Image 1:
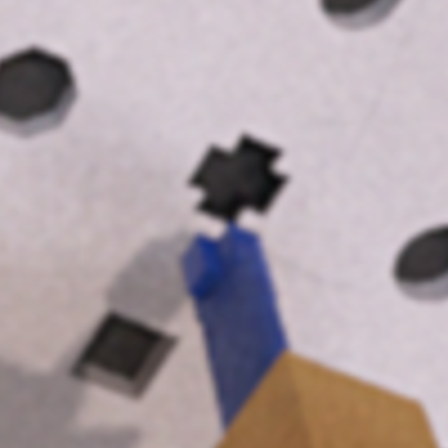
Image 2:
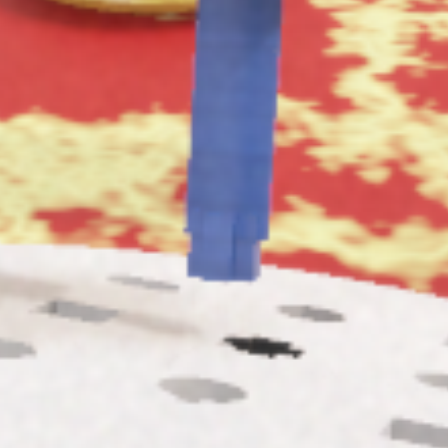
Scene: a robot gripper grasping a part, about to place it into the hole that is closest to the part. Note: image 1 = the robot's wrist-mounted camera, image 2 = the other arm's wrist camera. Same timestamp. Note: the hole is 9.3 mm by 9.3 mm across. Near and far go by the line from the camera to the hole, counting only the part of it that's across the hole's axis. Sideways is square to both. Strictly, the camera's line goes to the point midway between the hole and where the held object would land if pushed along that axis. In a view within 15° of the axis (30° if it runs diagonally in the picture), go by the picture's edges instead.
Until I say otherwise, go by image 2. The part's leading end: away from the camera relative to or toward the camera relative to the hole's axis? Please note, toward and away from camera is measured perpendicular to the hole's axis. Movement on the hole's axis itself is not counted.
Away
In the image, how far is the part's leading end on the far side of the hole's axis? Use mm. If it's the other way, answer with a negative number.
1.4
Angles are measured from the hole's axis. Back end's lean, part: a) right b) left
b
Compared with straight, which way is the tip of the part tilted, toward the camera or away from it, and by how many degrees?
Toward the camera, 4.1°
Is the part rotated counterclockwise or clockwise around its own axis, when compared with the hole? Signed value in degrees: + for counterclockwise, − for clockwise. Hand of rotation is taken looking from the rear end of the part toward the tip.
2.2
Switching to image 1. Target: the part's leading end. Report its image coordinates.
[223, 257]
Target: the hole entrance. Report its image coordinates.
[238, 180]
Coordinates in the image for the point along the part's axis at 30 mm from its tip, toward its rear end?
[263, 420]
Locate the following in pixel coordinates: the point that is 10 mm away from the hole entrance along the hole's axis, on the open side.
[260, 220]
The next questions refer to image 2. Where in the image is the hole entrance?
[262, 346]
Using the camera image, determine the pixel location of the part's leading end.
[223, 278]
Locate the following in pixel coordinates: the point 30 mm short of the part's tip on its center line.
[238, 29]
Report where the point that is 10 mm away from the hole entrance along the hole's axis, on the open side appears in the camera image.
[273, 265]
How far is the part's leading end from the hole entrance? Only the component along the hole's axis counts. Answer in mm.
7.4 mm
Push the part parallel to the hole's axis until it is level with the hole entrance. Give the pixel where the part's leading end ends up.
[215, 337]
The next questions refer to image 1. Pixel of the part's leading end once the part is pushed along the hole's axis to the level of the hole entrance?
[208, 226]
